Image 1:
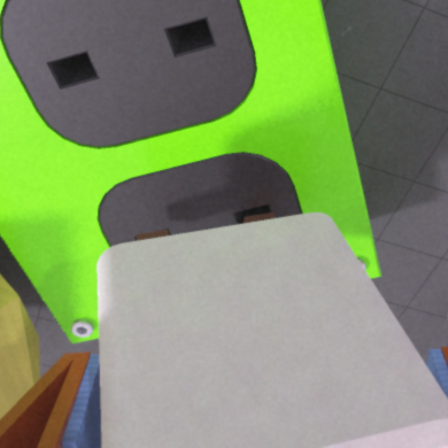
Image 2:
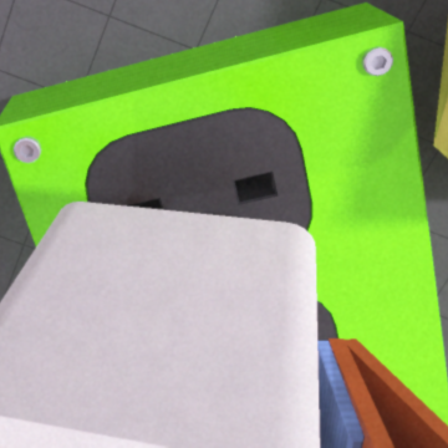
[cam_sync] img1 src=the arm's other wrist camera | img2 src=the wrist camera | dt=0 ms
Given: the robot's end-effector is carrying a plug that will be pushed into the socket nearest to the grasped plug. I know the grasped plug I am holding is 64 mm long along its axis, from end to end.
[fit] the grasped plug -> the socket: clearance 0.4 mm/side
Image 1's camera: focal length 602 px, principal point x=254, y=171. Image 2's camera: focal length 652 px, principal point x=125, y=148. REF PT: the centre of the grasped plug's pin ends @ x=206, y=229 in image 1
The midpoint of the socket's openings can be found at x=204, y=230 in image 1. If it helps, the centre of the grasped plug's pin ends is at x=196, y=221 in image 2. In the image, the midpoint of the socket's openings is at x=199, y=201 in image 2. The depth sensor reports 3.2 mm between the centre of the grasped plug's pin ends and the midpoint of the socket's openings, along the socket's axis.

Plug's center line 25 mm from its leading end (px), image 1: x=231, y=311
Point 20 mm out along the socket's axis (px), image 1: x=199, y=298
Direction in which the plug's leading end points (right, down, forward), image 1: [-0.24, -0.47, 0.85]
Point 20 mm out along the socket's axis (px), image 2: x=208, y=255
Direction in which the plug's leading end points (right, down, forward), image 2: [0.24, -0.42, 0.87]
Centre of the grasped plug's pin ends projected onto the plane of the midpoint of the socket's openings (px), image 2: x=195, y=213
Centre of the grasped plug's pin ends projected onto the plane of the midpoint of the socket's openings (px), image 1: x=207, y=220
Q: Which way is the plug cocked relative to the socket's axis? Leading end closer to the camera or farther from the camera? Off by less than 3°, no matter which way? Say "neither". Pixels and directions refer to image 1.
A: Farther
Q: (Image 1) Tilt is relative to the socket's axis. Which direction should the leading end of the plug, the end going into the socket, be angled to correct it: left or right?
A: right
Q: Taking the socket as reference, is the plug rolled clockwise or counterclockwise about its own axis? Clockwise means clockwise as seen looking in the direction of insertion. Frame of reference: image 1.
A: Clockwise
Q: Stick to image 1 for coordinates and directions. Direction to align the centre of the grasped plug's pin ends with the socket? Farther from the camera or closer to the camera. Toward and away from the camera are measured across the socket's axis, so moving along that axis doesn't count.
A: Farther
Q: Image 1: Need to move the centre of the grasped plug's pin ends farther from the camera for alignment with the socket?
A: Yes
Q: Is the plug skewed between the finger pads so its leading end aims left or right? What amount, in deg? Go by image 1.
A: 14° left
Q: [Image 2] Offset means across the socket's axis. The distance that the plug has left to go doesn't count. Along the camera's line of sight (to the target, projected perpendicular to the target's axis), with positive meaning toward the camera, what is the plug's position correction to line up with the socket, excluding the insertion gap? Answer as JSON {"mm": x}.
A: {"mm": 2.5}
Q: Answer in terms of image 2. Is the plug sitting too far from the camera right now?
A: Yes
